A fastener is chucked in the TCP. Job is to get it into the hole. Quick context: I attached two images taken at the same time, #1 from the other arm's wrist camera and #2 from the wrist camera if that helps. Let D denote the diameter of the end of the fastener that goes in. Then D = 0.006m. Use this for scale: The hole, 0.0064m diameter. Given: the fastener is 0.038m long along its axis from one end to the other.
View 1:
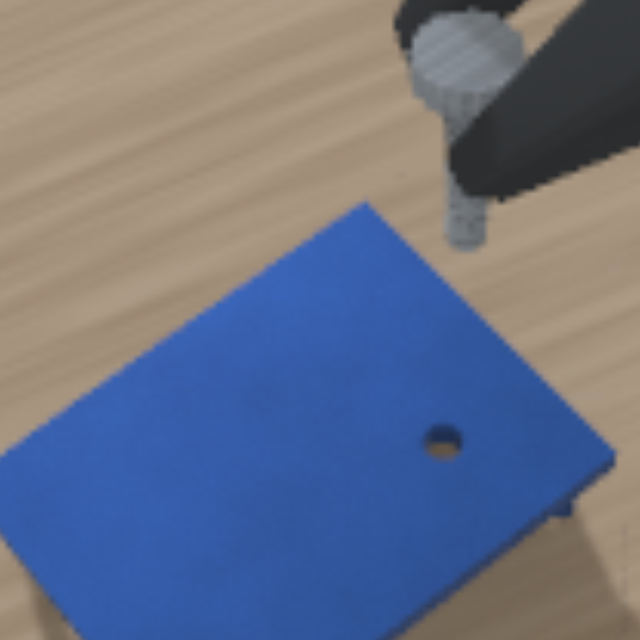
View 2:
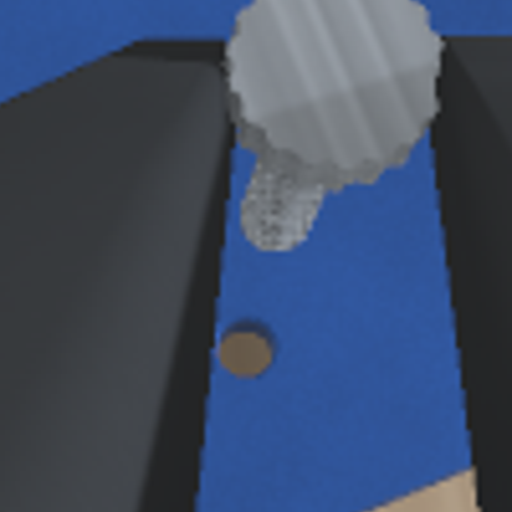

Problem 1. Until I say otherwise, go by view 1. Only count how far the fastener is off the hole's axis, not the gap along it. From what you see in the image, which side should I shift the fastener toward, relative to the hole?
The left
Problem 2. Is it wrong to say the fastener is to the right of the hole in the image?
No
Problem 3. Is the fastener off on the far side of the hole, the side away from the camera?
Yes
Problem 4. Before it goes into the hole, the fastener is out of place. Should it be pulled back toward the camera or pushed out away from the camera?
Pulled back
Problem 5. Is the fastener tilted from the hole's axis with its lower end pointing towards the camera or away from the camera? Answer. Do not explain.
towards
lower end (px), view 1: (465, 236)
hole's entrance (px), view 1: (443, 441)
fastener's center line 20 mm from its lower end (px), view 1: (467, 143)
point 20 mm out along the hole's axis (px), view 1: (445, 384)
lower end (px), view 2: (274, 218)
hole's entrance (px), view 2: (245, 347)
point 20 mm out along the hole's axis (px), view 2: (253, 306)
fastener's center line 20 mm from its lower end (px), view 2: (304, 145)
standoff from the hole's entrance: 61 mm
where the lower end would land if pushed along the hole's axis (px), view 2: (246, 367)
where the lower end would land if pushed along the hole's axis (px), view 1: (455, 437)
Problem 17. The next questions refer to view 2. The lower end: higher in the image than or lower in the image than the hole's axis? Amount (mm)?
2 mm lower
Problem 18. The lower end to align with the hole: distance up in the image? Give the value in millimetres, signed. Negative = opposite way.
2
